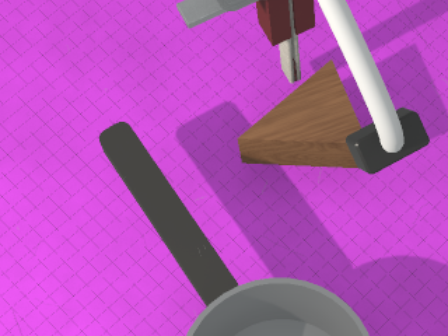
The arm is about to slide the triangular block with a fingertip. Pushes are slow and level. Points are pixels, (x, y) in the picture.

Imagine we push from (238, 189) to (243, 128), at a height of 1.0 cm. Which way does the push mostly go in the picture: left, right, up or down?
up

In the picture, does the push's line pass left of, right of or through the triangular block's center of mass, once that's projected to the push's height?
Left of it

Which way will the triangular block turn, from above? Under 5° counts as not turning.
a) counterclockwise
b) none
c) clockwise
c
